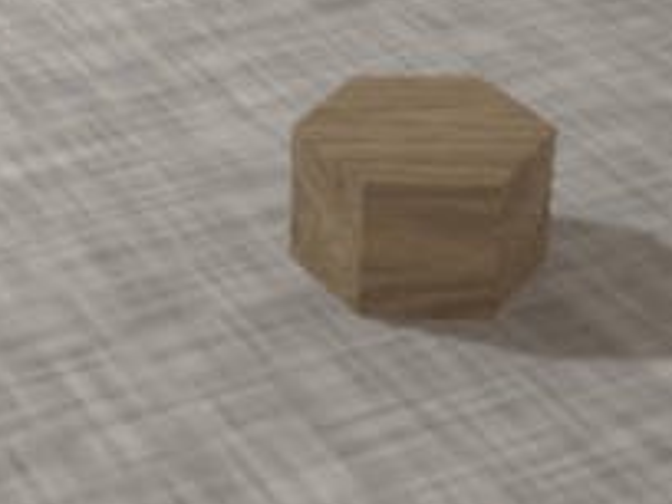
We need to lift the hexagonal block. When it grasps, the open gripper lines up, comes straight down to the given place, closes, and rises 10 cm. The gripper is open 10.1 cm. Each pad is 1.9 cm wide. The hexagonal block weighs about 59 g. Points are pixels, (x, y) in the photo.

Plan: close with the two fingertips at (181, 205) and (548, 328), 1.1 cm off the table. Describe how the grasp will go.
It slips out as the fingers close.
